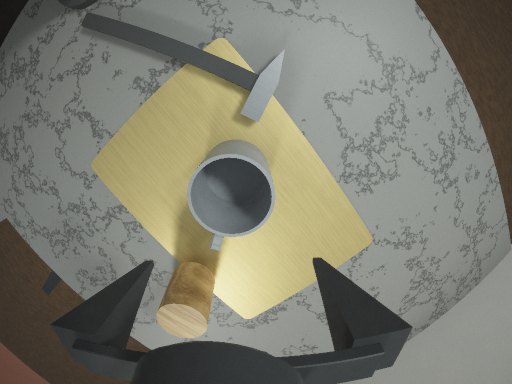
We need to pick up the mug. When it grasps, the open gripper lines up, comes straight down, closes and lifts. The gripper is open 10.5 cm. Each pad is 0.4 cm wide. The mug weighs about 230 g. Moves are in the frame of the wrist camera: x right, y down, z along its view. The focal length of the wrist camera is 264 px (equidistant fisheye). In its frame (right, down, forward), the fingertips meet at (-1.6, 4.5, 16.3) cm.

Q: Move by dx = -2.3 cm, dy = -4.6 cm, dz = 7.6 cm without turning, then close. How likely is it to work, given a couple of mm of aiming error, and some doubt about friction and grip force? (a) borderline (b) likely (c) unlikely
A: c
